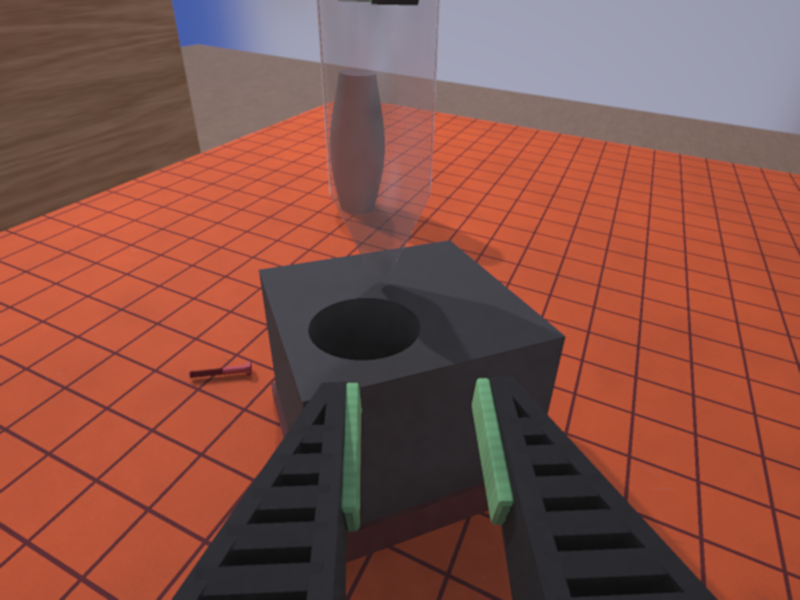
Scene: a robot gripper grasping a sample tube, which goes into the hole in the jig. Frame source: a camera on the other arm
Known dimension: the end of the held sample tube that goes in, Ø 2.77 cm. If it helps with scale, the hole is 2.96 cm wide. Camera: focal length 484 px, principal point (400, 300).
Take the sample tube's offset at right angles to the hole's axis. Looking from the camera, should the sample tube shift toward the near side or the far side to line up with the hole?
Near side
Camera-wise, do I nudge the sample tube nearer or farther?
nearer
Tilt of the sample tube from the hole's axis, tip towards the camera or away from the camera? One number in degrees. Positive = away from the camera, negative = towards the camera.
2
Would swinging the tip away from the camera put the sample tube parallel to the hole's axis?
no
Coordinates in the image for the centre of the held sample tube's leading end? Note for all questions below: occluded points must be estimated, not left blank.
(381, 270)
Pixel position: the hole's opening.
(364, 326)
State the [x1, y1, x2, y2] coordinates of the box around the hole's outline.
[308, 297, 420, 360]
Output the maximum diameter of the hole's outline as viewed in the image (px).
112
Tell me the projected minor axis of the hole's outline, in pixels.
62
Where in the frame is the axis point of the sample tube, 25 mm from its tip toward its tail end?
(380, 190)
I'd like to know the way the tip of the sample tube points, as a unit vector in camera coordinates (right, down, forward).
[-0.01, 0.85, 0.53]
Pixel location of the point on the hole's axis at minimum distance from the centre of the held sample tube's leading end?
(364, 311)
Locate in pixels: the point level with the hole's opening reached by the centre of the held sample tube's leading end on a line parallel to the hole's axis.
(381, 284)
